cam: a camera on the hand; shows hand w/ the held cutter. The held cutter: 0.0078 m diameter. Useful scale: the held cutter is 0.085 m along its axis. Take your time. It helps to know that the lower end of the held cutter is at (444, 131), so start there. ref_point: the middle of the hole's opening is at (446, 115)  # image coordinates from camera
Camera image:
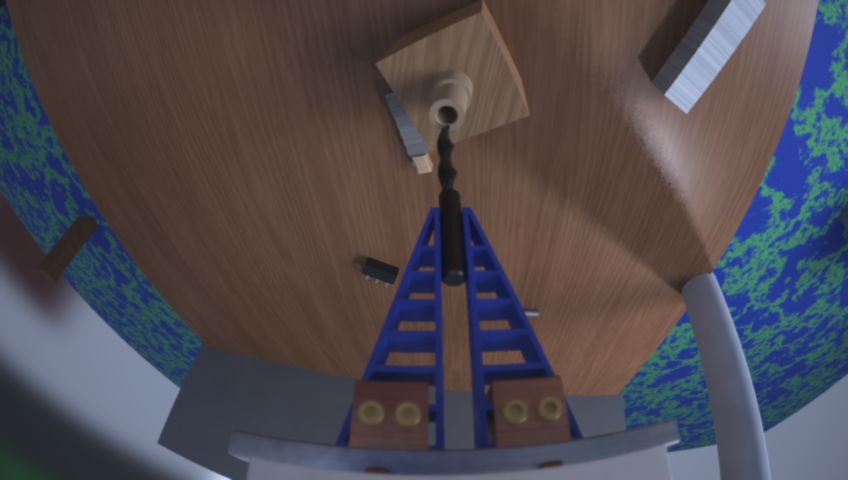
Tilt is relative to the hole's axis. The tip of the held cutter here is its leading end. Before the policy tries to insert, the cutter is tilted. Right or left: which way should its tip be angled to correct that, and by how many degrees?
Right, 9 degrees
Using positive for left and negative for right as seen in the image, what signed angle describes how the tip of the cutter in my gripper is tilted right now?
9°
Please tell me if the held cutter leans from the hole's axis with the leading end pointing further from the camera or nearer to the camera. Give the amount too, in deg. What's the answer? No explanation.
nearer, 1 degree
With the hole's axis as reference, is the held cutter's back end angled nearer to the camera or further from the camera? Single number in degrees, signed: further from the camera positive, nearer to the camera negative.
1
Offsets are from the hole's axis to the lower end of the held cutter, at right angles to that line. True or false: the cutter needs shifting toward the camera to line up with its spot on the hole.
True
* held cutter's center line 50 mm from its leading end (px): (449, 201)
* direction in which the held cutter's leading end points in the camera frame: [0.01, -0.73, 0.68]
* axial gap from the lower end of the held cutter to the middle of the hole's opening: 0.4 mm
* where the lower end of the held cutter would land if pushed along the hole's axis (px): (444, 130)
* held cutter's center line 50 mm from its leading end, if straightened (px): (429, 195)
